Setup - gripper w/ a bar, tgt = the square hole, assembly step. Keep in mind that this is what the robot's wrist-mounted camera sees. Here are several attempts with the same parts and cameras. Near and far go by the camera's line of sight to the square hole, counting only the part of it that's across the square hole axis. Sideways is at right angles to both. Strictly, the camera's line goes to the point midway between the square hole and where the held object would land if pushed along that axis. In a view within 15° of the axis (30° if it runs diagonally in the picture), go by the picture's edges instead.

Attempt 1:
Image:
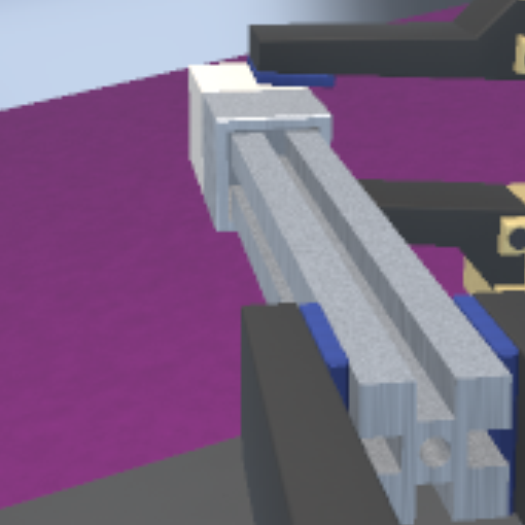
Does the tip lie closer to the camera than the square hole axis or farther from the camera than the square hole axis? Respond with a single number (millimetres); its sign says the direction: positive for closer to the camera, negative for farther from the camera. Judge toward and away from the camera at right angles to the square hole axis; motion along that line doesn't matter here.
0
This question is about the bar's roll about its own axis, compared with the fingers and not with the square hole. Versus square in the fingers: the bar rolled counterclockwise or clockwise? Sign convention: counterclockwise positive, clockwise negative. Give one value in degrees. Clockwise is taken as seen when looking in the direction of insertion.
0
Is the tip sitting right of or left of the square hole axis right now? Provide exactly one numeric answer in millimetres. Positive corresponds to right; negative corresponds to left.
0
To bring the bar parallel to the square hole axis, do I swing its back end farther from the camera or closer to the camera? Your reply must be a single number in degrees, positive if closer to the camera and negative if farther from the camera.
0
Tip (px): [274, 174]
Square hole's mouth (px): [274, 174]
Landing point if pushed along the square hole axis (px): [274, 174]

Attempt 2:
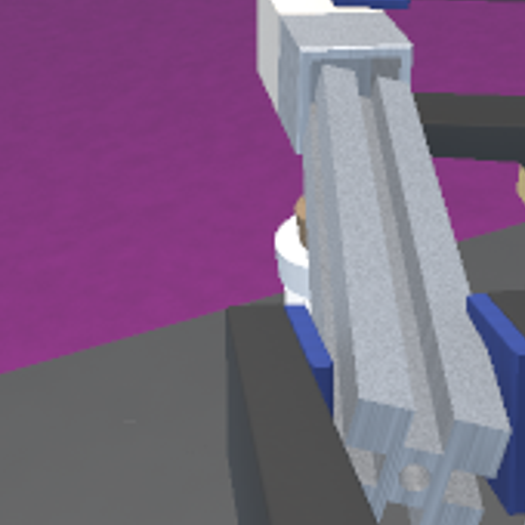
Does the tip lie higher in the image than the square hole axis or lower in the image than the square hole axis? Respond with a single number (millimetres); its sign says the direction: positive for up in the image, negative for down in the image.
+1
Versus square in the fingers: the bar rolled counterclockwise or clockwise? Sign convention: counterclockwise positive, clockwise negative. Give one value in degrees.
-12
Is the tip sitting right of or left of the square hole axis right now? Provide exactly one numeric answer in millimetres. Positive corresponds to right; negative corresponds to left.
-2
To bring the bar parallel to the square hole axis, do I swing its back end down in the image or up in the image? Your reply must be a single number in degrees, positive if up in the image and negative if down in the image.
+1
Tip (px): [354, 113]
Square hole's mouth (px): [354, 101]
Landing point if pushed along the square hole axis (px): [344, 96]

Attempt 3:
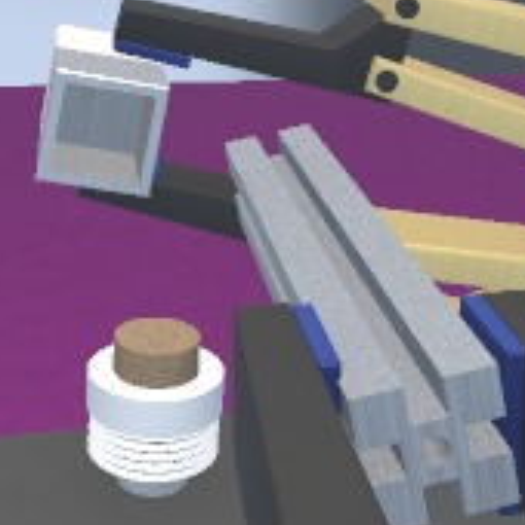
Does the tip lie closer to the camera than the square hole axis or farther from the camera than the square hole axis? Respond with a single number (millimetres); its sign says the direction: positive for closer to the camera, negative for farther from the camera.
-15
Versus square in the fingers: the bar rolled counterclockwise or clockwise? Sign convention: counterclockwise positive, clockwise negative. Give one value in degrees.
+11
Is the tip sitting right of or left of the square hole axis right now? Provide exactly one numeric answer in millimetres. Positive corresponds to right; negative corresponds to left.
+26
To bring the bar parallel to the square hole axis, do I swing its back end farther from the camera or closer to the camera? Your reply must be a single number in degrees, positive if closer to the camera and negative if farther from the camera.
0
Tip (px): [274, 174]
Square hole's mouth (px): [102, 134]
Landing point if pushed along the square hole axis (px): [268, 163]

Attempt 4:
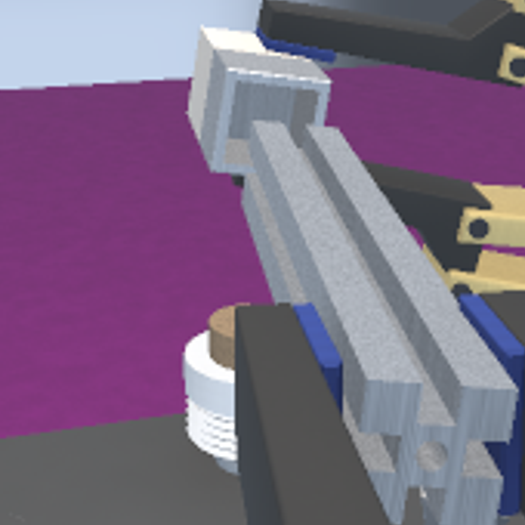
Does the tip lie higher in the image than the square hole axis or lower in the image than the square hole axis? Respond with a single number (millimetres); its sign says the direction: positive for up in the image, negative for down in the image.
-2
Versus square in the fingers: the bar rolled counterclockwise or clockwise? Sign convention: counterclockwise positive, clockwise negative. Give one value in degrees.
-7
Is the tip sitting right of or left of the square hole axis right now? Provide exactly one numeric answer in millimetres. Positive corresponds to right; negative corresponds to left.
0
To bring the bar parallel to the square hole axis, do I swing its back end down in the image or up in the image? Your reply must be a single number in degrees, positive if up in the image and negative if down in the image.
+1
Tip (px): [289, 165]
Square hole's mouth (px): [271, 126]
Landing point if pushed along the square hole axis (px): [269, 135]

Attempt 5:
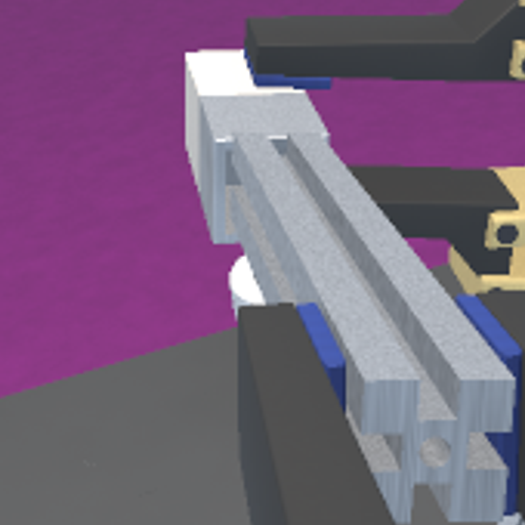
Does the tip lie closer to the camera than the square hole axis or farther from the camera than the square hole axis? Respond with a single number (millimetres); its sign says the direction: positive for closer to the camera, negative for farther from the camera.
+4
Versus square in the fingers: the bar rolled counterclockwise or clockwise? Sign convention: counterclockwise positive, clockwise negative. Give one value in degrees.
-3
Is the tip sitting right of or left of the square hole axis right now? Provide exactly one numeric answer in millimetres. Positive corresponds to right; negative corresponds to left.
+2
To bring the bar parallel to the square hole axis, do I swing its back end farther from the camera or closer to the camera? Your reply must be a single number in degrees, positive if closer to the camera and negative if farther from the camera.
-8
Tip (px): [274, 174]
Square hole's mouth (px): [270, 190]
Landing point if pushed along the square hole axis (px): [272, 169]
